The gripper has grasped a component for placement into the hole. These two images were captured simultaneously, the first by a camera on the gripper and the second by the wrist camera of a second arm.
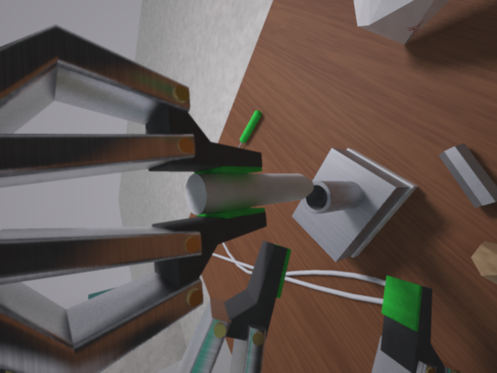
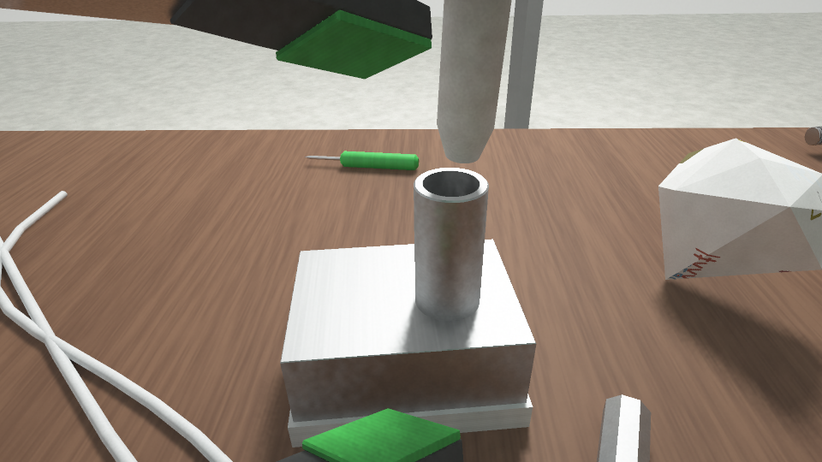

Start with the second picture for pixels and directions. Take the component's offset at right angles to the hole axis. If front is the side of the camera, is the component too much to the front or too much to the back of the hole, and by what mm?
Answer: Too much to the back, 6.7 mm.
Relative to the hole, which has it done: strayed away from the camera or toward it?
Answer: away
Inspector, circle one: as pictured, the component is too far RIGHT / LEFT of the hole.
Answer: Right
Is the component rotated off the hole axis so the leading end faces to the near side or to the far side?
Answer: Far side
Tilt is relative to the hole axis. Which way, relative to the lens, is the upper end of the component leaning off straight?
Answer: Toward the lens
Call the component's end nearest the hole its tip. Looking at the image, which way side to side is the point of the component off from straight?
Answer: Left
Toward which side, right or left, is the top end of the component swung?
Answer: right
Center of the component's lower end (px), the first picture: (306, 186)
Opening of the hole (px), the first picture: (316, 197)
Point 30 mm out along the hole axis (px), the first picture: (281, 200)
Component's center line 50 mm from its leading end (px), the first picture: (244, 190)
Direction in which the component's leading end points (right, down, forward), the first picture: [0.73, -0.04, 0.69]
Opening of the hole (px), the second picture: (451, 183)
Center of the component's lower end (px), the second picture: (462, 154)
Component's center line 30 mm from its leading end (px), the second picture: (473, 39)
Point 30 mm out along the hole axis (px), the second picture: (454, 66)
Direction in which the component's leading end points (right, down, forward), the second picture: [-0.02, 0.79, 0.61]
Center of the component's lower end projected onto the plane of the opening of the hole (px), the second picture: (461, 172)
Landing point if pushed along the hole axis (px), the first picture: (312, 186)
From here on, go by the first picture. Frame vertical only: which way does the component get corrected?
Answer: Toward the bottom
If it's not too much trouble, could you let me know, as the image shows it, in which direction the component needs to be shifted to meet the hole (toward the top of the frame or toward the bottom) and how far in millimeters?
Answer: Toward the bottom of the frame, 6.8 mm
